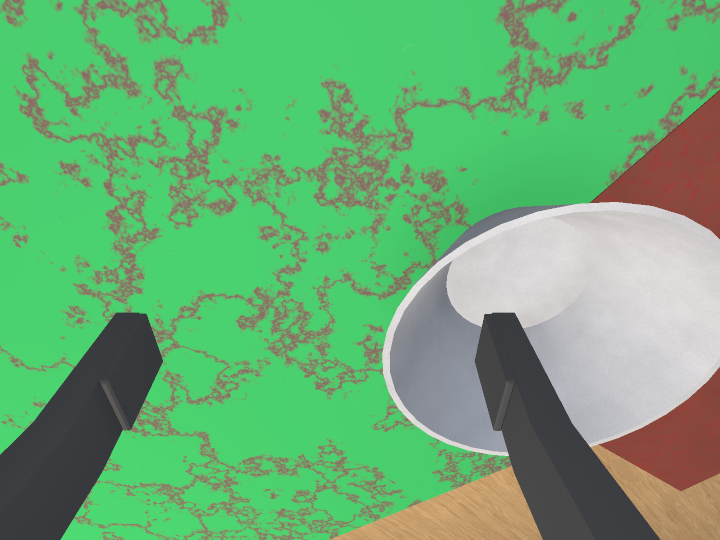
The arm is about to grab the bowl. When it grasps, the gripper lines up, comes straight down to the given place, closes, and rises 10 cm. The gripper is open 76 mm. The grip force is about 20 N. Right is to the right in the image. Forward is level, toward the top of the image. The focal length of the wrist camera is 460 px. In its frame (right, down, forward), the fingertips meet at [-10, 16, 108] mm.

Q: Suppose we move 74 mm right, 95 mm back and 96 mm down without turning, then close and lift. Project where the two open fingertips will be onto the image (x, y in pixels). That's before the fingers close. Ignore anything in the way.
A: [409, 341] and [554, 341]

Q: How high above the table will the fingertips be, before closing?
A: 47 mm

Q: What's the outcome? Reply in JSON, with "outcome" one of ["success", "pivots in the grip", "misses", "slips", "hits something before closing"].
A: {"outcome": "hits something before closing"}

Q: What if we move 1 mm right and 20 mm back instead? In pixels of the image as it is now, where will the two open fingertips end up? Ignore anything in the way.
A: [181, 393] and [472, 393]

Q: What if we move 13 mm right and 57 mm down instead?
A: [254, 217] and [480, 218]

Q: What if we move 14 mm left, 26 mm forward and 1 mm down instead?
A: [56, 243] and [428, 243]

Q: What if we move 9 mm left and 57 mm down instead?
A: [189, 218] and [415, 218]

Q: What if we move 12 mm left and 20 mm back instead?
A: [130, 393] and [422, 394]

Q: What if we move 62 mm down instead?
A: [220, 211] and [441, 211]

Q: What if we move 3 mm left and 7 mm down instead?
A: [152, 316] and [458, 316]

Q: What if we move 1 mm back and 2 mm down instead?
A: [159, 333] and [476, 334]
